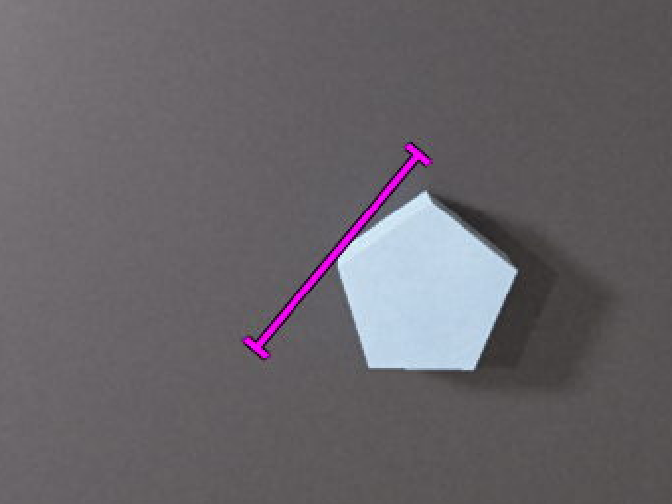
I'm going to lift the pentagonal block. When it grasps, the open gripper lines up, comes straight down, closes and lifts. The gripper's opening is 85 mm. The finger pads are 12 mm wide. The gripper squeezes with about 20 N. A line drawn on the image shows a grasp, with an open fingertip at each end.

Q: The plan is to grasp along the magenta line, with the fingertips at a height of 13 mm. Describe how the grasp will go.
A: A finger catches its edge, and pushes it aside.
